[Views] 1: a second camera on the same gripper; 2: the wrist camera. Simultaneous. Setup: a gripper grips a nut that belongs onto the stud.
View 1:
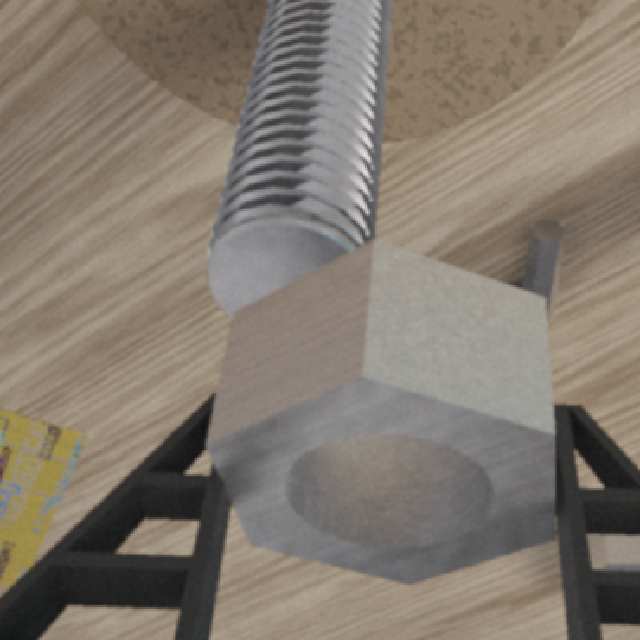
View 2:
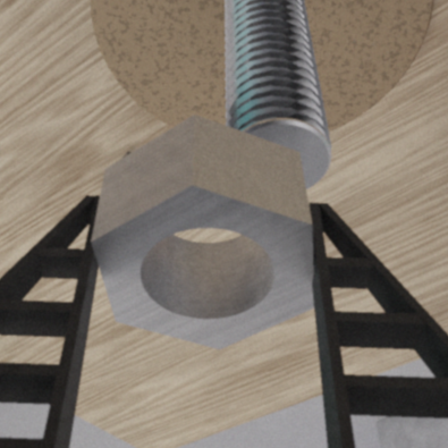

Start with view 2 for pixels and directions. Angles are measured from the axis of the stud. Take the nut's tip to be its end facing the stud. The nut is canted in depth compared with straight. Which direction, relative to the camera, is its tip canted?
Away from the camera

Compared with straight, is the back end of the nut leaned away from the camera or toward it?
Toward the camera

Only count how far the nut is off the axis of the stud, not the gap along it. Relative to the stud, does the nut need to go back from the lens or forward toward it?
Back from the lens, 1.5 mm.

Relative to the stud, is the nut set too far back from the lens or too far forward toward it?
Too far forward toward the lens, 1.5 mm.

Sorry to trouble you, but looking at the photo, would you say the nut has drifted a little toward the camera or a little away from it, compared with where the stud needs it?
toward

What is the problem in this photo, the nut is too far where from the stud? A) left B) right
A

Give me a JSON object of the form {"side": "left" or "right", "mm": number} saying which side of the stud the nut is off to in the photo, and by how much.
{"side": "left", "mm": 13.0}

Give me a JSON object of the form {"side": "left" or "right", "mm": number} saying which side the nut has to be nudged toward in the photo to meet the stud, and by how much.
{"side": "right", "mm": 13.0}
